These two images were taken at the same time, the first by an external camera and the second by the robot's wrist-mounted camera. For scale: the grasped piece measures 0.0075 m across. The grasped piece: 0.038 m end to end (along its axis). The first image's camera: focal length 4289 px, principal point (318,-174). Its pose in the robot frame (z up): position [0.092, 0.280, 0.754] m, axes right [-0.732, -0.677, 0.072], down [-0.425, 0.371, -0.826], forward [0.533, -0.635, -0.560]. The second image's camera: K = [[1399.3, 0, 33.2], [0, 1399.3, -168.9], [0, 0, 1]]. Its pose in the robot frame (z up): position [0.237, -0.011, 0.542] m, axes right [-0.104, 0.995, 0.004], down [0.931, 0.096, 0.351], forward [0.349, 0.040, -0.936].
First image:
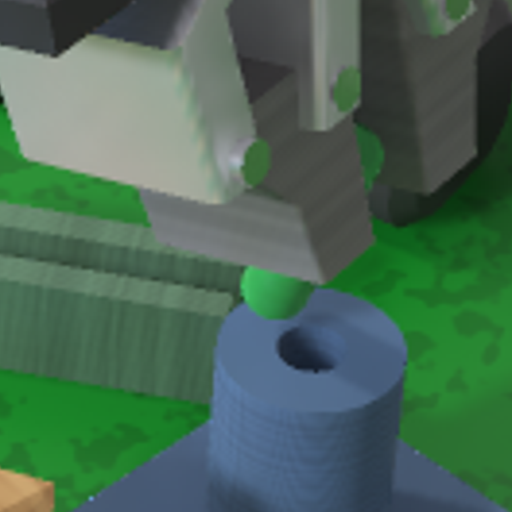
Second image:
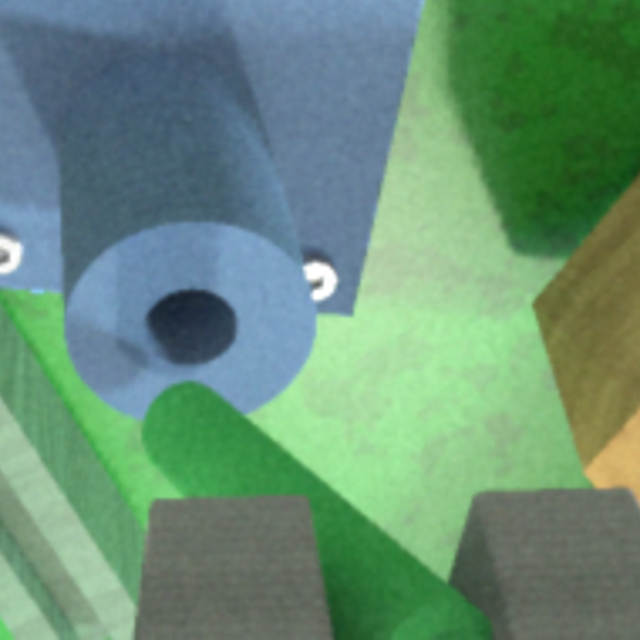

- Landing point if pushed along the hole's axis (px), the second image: (176,389)
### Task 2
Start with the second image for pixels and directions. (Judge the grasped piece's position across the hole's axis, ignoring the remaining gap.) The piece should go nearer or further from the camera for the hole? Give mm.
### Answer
Nearer, 6 mm.
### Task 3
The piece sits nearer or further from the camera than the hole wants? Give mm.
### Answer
Further, 6 mm.
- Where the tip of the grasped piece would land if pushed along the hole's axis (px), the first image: (271,318)
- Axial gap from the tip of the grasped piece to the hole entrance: 4 mm
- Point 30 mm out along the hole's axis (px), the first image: (332,130)
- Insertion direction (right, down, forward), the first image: [-0.07, 0.83, 0.56]
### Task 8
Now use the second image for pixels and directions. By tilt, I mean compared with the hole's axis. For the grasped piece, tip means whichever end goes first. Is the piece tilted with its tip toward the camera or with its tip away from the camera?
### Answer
It's tilted 21° with its tip away from the camera.
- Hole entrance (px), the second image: (190,327)
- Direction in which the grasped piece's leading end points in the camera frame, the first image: [-0.21, 0.47, 0.86]
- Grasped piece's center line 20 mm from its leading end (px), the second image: (295,532)
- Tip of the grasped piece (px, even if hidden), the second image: (180,424)
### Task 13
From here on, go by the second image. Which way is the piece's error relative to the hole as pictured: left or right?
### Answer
Left
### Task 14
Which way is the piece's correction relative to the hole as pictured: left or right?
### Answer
Right
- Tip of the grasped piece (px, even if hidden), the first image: (273,291)
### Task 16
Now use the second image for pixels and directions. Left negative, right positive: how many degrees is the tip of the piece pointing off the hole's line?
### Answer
-19°
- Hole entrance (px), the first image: (312,348)
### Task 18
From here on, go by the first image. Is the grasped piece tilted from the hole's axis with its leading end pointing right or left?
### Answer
Left
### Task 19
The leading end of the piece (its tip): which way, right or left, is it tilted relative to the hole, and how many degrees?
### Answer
Left, 10°
